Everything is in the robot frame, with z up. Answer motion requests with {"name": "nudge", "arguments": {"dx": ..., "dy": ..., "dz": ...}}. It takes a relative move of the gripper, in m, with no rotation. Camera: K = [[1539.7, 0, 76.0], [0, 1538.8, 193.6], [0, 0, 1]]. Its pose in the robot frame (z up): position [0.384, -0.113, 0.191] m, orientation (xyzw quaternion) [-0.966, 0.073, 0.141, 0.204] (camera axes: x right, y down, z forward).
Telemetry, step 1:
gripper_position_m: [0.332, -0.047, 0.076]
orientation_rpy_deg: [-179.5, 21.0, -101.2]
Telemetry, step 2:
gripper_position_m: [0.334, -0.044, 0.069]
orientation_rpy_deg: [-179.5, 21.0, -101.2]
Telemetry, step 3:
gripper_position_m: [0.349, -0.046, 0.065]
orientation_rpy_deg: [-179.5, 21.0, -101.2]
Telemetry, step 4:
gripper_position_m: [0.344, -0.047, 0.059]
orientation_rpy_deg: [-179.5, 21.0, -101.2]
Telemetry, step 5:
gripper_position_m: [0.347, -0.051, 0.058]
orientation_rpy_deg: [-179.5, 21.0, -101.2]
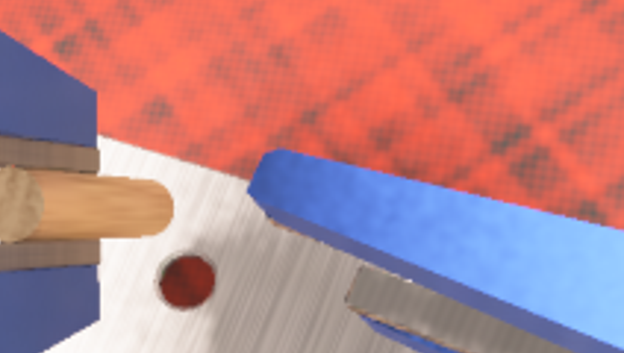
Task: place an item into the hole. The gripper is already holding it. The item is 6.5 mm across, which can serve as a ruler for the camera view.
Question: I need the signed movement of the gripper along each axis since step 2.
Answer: [0.013, -0.007, -0.011]
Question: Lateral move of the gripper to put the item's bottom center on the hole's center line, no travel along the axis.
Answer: {"name": "nudge", "arguments": {"dx": 0.000, "dy": -0.002, "dz": 0.000}}
